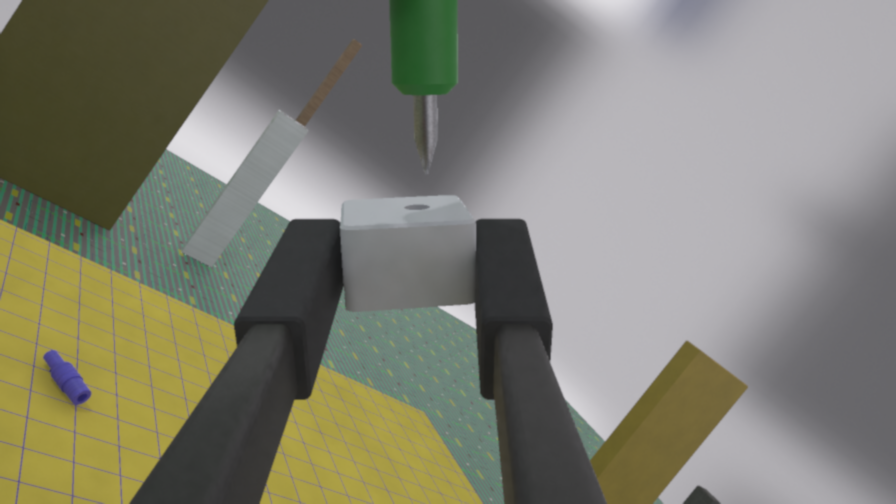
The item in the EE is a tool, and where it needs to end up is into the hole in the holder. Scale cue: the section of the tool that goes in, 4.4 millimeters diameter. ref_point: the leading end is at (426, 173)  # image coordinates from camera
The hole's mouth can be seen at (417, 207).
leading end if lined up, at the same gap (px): (415, 172)
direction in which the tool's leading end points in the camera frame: [0.01, 0.96, 0.27]
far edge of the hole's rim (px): (417, 204)
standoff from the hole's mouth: 0.7 cm
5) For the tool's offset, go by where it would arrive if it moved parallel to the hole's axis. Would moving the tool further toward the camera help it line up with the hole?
No
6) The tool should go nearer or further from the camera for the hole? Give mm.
Further, 2 mm.
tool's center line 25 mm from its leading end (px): (424, 36)
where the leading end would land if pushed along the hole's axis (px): (427, 209)
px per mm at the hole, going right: 5.1
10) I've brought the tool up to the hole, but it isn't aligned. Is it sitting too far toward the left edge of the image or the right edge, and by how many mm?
The right edge, 2 mm
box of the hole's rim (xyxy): [404, 204, 429, 210]
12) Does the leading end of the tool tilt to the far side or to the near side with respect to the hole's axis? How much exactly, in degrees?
near side, 1 degree
